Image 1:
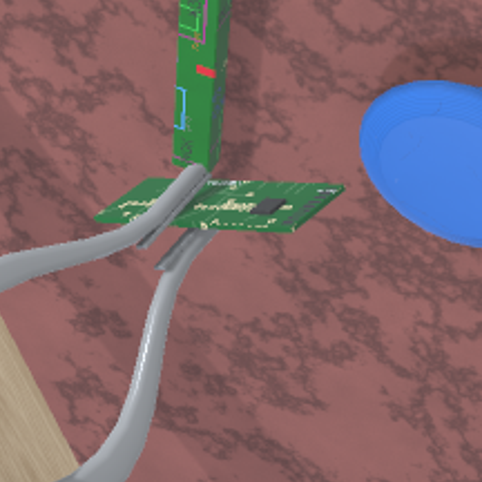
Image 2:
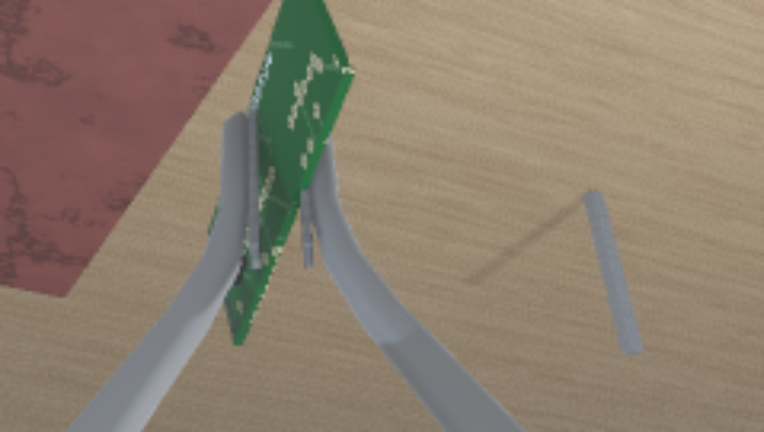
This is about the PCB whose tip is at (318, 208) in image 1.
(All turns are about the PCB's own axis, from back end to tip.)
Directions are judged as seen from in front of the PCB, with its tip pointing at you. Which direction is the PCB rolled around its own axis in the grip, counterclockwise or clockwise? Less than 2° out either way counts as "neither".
Clockwise
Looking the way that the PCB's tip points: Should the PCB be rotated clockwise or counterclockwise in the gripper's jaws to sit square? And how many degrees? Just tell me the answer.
Clockwise, 14°
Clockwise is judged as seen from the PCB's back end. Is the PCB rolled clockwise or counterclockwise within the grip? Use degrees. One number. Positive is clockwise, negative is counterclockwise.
-14
